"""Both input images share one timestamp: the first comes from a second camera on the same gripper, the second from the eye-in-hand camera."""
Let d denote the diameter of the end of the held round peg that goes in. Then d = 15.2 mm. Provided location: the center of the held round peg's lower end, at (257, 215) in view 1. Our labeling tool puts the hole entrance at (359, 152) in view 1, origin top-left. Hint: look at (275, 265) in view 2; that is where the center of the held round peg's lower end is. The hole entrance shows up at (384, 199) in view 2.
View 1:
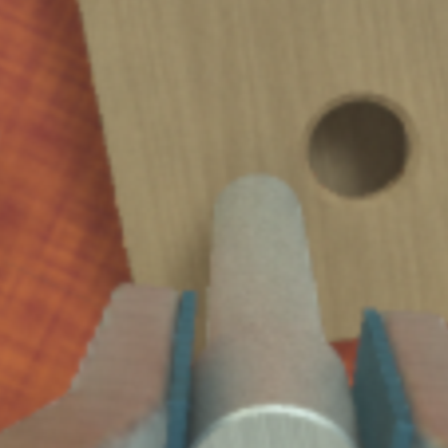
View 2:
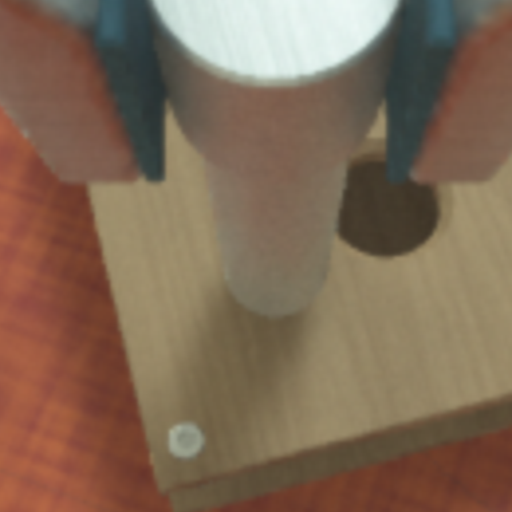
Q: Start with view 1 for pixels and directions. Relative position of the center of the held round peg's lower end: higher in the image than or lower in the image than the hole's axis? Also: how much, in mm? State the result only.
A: 10.7 mm lower
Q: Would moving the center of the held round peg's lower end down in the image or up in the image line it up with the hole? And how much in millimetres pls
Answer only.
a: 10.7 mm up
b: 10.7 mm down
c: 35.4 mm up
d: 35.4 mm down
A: a
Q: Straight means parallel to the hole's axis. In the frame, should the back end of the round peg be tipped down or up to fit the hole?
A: up
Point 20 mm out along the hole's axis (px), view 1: (375, 173)
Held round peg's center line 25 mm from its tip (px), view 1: (260, 268)
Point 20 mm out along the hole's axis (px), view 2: (398, 139)
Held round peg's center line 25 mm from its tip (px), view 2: (275, 215)
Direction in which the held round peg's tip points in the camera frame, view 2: [0.00, 0.24, 0.97]
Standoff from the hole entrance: 3.8 mm
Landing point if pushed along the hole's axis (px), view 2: (275, 274)
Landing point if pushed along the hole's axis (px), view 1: (256, 211)
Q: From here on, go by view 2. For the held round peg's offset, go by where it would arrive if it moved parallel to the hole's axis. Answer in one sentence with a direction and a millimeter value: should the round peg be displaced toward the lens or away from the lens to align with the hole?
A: It should be displaced 14.3 mm away from the lens.
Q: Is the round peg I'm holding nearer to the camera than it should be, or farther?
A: It's nearer than it should be.
